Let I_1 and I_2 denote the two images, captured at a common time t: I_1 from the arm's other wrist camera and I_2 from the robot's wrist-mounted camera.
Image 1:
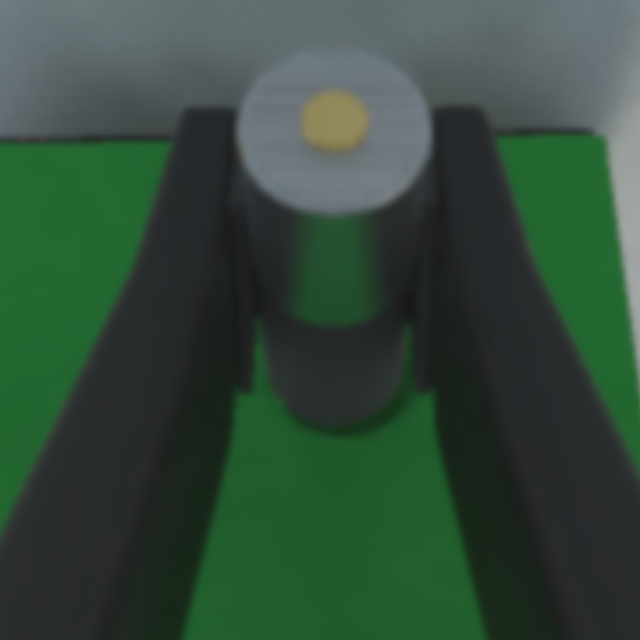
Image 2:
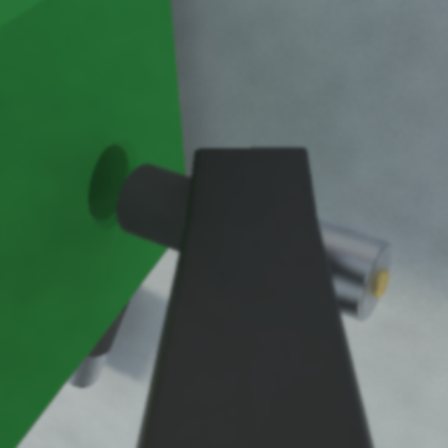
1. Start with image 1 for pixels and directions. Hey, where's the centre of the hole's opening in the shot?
x=343, y=363
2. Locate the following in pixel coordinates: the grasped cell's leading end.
x=333, y=360
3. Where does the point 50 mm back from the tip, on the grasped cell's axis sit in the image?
x=334, y=125
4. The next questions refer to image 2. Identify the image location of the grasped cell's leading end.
x=137, y=197
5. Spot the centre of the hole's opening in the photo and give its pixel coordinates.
x=114, y=184
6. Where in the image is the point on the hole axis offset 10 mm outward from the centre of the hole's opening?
x=157, y=195
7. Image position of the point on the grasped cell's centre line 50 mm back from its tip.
x=377, y=282
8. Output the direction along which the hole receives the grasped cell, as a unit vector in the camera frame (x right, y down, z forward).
[-0.92, -0.22, 0.33]
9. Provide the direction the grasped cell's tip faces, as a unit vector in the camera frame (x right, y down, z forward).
[-0.86, -0.29, 0.42]
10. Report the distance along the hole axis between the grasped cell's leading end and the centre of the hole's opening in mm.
7.6 mm
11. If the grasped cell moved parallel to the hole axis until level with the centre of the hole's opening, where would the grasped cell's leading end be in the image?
x=104, y=189
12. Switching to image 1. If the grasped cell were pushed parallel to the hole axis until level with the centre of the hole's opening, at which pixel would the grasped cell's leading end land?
x=333, y=393
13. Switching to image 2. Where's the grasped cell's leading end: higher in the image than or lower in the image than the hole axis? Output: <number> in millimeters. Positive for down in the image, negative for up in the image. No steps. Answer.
1.5
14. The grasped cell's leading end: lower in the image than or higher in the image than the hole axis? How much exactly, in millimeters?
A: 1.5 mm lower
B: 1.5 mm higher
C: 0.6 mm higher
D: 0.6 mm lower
A
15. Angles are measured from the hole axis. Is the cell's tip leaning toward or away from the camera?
It's leaning away from the camera.
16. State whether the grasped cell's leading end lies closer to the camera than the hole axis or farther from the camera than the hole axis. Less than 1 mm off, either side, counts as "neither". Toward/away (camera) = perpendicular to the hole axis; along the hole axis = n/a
closer
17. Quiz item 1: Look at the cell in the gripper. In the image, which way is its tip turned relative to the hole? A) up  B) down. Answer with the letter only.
A
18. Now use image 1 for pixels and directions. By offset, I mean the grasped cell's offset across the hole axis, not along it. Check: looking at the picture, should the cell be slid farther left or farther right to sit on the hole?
Farther right
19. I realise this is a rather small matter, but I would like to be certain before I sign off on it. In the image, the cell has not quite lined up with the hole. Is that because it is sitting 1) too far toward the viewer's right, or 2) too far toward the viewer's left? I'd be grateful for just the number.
2
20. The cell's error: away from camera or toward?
Toward the camera.
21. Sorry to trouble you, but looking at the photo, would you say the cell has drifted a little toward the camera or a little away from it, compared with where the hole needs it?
toward
